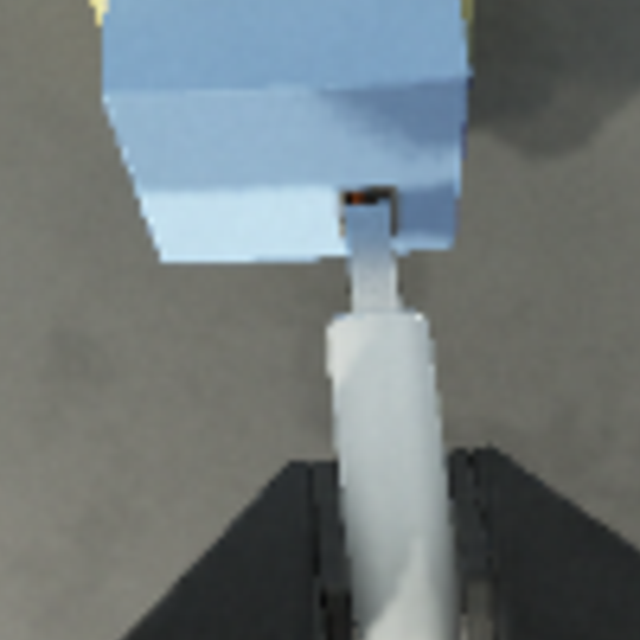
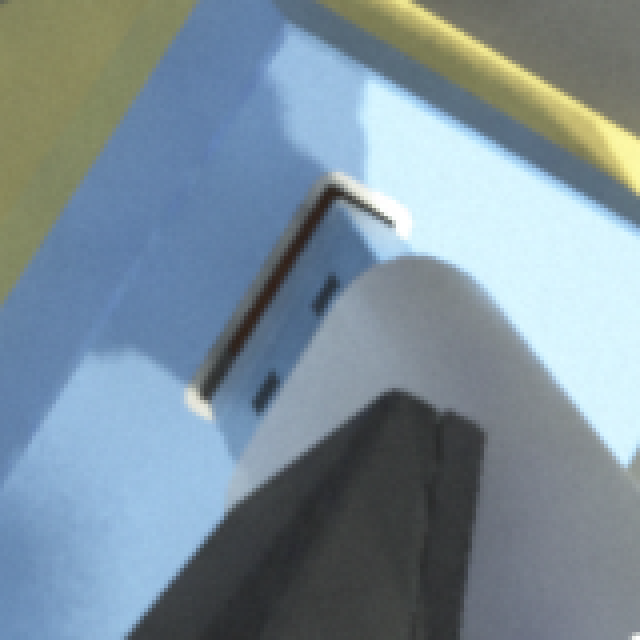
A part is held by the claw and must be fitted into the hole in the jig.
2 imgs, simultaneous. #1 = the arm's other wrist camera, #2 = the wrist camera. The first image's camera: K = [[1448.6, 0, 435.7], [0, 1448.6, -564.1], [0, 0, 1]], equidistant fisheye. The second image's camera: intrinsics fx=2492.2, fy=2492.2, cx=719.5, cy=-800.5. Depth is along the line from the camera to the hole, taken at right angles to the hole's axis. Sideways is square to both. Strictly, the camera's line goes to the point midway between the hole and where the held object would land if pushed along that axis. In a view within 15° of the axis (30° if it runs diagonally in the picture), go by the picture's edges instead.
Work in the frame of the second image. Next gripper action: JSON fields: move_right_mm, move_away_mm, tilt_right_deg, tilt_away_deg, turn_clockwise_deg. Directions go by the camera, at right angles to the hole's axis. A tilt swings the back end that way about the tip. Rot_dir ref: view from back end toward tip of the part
{"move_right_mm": 0.0, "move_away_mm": -0.1, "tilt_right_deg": 0, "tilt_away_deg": 0, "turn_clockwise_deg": 0}
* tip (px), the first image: (367, 224)
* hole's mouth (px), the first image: (367, 213)
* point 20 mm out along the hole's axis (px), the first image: (385, 398)
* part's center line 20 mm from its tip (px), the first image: (385, 410)
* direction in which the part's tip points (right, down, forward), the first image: [-0.11, -0.59, 0.80]
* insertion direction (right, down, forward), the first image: [-0.11, -0.59, 0.80]
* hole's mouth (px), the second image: (299, 307)
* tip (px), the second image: (306, 318)
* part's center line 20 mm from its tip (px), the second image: (407, 493)
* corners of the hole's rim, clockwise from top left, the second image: (328, 180), (401, 221), (270, 436), (193, 396)
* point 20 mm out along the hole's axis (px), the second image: (398, 478)
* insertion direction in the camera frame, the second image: [-0.38, 0.02, 0.92]
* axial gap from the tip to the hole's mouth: 1.3 mm
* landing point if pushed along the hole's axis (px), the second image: (300, 309)
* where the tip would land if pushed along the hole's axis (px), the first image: (366, 213)
